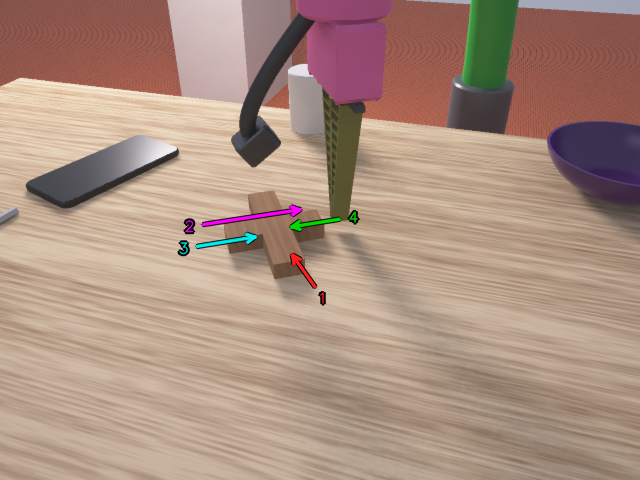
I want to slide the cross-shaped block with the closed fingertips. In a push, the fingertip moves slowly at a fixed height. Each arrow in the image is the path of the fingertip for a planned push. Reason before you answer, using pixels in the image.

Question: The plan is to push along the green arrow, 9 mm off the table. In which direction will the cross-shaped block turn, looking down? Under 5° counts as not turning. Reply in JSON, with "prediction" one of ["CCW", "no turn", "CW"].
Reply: Center of mass: (274, 230)
Path: (339, 219) to (291, 226)
The line of the push goes through the center of mass.
That leaves almost no lever to turn it.
Answer: {"prediction": "no turn"}
